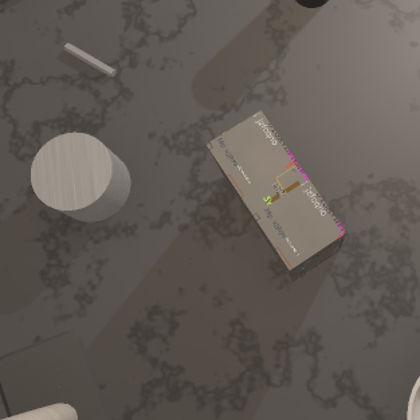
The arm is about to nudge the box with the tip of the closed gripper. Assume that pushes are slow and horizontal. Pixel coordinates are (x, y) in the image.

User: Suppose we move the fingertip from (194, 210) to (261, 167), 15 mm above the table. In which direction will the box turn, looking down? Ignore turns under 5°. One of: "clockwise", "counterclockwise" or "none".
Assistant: clockwise
